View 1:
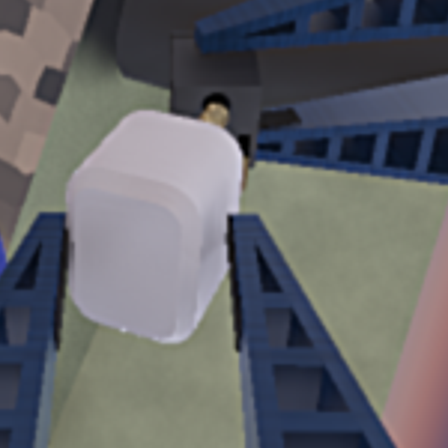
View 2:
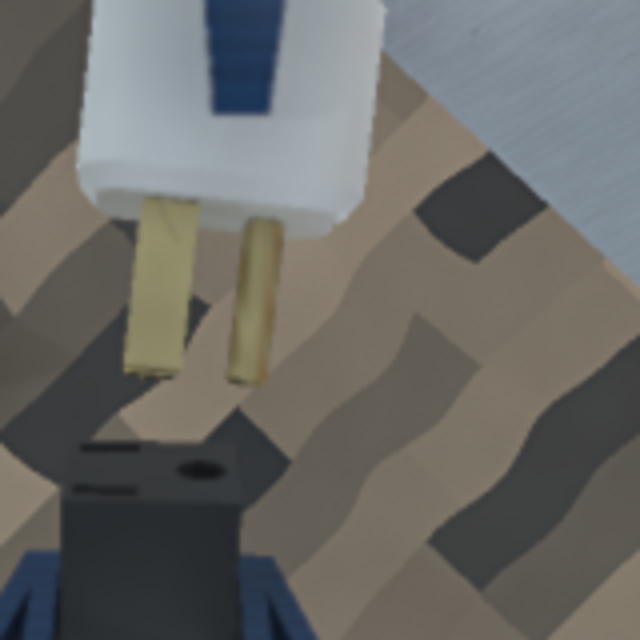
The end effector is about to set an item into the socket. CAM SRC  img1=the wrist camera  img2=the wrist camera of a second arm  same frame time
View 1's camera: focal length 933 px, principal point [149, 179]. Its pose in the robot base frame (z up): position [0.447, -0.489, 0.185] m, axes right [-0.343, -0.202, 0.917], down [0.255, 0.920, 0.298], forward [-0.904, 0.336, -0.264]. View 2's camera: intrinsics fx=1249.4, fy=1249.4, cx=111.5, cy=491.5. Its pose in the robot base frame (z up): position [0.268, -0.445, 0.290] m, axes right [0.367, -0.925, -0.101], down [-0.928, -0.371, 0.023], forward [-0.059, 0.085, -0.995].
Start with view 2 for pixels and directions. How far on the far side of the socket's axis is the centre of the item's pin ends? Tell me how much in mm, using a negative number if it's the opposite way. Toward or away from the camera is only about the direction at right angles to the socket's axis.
0.7
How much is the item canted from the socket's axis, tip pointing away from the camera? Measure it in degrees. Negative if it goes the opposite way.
-22
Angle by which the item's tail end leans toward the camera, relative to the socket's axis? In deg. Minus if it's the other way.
-22
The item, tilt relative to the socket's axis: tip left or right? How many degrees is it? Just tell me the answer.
Left, 5°
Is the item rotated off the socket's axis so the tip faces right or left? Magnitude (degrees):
Left, 5°
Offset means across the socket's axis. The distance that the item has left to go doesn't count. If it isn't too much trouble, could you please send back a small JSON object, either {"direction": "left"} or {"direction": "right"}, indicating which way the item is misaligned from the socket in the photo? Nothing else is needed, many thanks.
{"direction": "right"}
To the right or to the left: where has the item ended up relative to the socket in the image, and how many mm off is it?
To the right, 4.8 mm
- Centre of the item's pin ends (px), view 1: [215, 140]
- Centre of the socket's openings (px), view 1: [214, 128]
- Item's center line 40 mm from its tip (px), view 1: [135, 252]
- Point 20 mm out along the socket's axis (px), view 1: [220, 187]
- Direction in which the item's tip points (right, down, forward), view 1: [0.38, -0.49, 0.78]
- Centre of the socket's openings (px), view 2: [151, 469]
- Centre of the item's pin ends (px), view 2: [195, 379]
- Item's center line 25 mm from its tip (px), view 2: [220, 161]
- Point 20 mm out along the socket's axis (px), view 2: [155, 304]
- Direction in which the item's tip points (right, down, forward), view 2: [-0.11, 0.99, 0.04]
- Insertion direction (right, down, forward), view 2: [-0.01, 0.91, 0.41]
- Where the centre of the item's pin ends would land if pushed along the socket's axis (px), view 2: [191, 468]
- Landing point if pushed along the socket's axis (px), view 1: [213, 109]
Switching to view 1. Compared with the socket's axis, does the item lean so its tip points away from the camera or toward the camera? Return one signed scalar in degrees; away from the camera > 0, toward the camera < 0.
8
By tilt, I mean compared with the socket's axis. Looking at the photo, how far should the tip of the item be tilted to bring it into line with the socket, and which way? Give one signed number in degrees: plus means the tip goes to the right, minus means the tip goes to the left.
-21°
